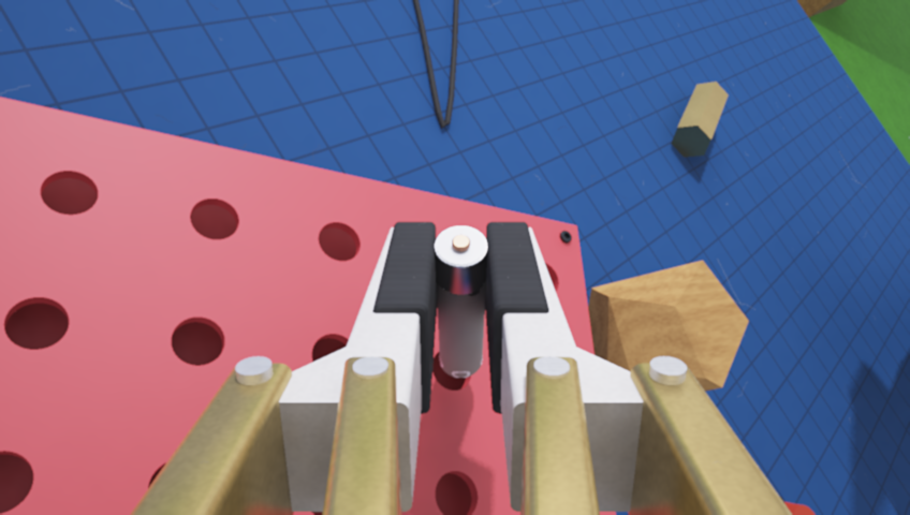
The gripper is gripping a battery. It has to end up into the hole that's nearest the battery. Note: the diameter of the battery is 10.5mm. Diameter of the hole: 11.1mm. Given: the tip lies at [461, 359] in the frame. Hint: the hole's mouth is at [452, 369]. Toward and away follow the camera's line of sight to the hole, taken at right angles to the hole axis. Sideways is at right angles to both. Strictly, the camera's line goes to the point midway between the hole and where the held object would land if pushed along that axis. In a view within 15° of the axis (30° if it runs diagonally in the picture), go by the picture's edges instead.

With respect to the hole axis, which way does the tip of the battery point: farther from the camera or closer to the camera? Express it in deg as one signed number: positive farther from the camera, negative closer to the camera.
15
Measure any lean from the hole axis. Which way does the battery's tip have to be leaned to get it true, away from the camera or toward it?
Toward
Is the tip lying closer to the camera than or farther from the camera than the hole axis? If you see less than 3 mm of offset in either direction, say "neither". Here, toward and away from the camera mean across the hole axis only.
neither
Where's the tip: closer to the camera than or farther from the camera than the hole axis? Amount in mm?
Closer, 0.5 mm
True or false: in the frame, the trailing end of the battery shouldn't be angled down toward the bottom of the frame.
False
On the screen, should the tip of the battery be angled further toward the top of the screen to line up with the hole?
Yes
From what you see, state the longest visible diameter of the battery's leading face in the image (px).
41 px
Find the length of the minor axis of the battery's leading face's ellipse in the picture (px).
36 px
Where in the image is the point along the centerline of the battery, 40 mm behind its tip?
[461, 257]
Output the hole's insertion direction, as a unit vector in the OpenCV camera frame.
[-0.44, 0.42, 0.79]
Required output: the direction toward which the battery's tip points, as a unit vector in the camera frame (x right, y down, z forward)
[0.00, 0.62, 0.78]
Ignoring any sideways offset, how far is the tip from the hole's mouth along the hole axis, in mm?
6.8 mm
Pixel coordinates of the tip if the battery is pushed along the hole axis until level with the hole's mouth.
[449, 367]
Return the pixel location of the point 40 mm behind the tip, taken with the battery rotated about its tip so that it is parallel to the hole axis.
[550, 298]
